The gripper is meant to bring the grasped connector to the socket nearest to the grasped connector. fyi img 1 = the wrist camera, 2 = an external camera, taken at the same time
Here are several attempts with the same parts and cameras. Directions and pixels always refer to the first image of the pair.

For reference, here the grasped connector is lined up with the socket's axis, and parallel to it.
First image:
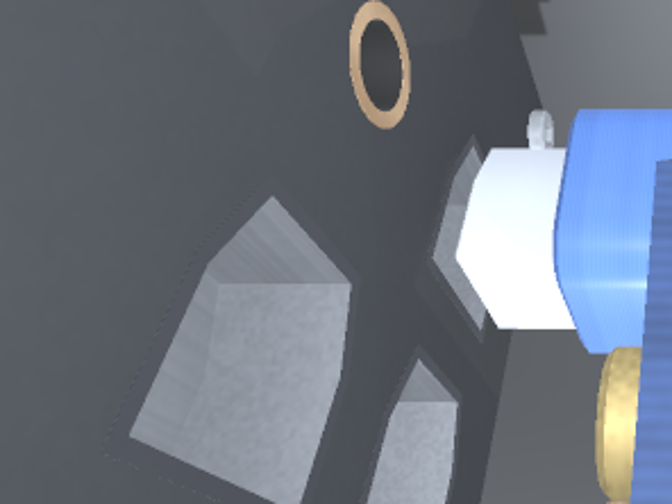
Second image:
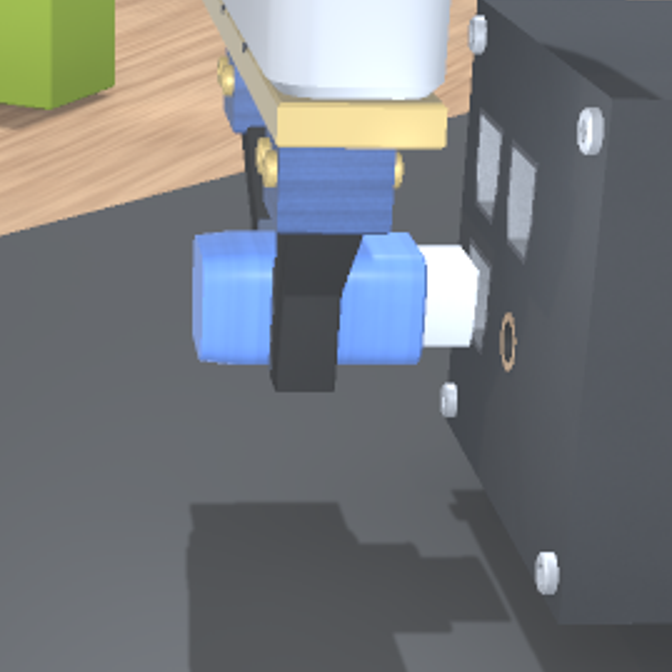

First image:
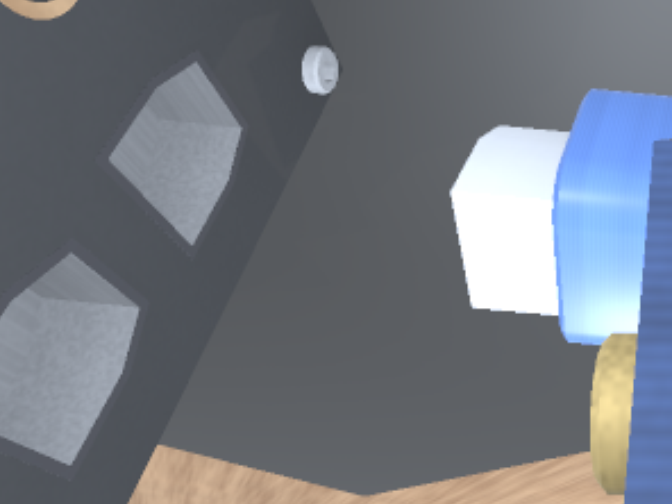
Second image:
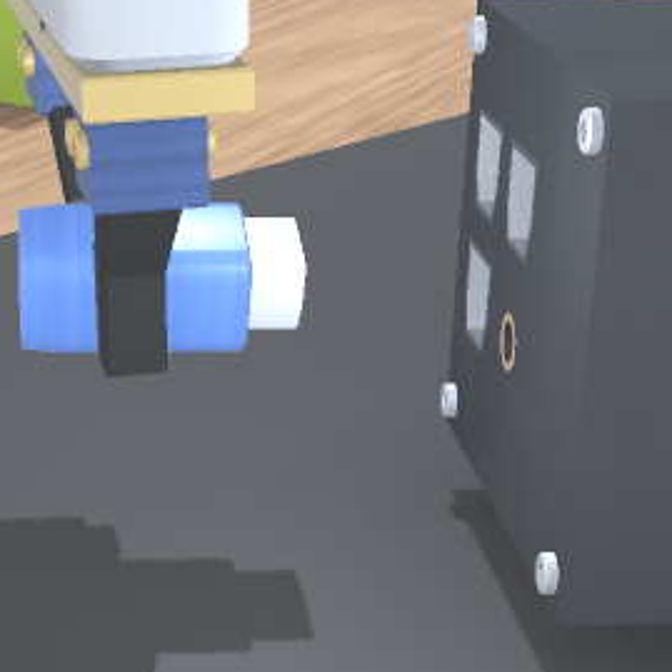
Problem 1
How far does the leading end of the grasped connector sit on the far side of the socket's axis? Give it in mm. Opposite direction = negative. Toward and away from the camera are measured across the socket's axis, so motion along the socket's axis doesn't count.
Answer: -3.7
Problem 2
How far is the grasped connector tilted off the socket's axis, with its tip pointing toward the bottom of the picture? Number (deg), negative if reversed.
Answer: +1
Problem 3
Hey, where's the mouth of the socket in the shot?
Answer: (188,148)
